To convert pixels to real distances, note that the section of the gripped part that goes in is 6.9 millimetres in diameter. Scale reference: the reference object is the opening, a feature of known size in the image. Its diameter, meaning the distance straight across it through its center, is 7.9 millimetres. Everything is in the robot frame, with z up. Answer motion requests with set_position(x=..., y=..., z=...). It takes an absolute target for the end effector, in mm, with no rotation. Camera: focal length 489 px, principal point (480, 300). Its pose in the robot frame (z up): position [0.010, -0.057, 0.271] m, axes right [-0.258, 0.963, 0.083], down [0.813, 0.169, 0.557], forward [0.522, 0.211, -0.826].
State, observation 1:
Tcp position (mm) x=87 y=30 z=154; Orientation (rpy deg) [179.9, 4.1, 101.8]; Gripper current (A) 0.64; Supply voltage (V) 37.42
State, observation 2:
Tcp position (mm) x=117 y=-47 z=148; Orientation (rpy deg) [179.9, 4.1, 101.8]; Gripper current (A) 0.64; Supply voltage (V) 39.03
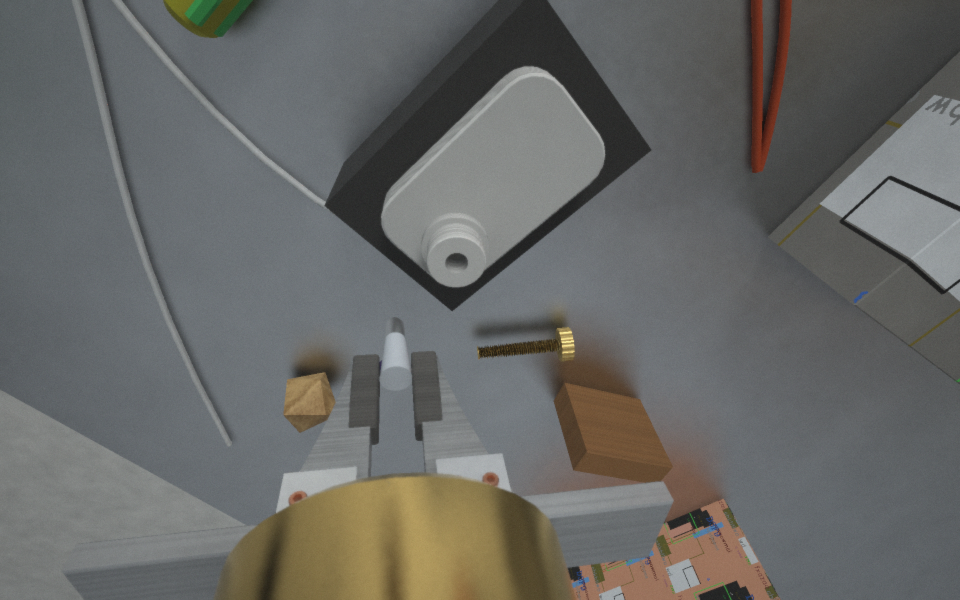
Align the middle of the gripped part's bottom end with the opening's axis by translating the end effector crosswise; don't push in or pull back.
set_position(x=89, y=-31, z=148)

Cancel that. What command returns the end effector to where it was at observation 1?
set_position(x=87, y=30, z=154)
